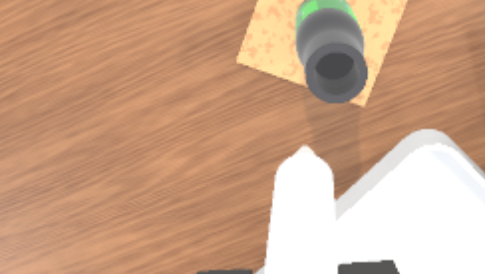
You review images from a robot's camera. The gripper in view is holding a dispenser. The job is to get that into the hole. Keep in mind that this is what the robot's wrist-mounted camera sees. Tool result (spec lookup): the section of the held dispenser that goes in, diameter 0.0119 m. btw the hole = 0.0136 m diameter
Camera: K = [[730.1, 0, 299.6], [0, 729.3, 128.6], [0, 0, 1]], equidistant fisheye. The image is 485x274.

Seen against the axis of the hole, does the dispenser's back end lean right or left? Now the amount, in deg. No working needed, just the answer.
2 deg left
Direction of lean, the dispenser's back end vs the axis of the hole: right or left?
left
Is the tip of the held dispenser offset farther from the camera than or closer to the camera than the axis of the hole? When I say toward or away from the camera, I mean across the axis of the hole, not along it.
farther
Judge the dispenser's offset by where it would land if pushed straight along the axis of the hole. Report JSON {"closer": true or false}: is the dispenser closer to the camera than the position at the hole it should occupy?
{"closer": false}
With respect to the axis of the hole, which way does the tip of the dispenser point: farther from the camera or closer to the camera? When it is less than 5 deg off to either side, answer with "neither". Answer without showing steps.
neither
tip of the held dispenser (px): x=305, y=149
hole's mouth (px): x=336, y=73
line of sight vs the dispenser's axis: 22 deg
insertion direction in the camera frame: [-0.01, -0.33, 0.94]
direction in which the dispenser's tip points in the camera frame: [0.02, -0.35, 0.94]
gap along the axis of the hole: 38.6 mm
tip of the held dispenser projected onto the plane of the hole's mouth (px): x=303, y=105
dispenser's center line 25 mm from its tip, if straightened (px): x=306, y=189
